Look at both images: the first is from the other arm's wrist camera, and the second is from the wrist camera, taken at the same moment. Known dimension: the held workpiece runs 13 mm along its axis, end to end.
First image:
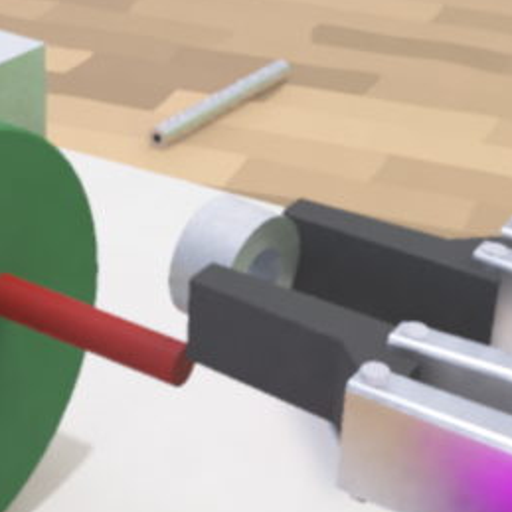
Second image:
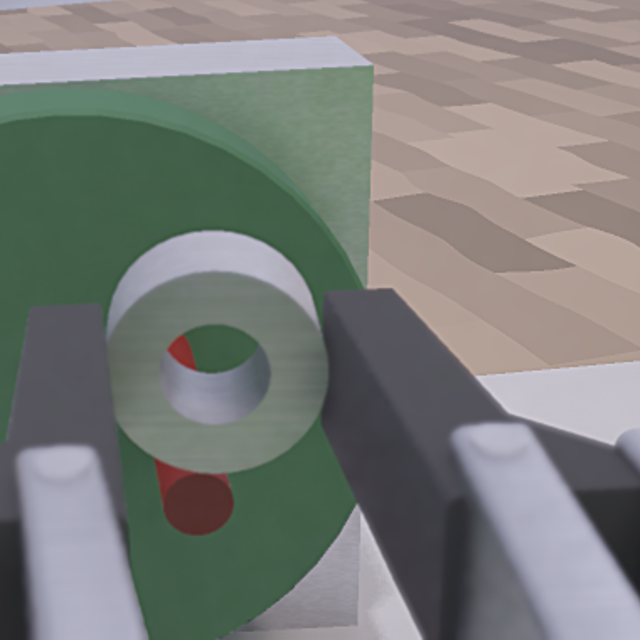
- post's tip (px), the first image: (184, 366)
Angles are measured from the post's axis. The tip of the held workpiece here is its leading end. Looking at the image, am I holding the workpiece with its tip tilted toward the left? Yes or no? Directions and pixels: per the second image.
No
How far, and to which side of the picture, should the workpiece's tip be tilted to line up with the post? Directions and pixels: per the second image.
6° to the left
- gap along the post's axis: 4 mm
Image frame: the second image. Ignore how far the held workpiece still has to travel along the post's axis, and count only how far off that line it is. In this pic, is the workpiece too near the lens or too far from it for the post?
Too near
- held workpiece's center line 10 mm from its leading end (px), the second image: (213, 362)
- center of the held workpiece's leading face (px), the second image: (211, 327)
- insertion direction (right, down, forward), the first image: [-0.85, -0.26, 0.47]
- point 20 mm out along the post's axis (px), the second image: (218, 592)
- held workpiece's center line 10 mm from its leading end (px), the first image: (248, 271)
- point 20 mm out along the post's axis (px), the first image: (267, 398)
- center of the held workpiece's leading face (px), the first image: (208, 254)
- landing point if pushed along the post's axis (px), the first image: (193, 249)
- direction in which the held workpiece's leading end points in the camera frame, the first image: [-0.79, -0.31, 0.53]
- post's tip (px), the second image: (198, 504)
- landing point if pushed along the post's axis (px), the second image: (207, 316)
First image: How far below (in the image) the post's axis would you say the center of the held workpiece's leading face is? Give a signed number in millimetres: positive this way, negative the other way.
-23
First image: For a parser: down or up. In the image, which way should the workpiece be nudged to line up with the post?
down
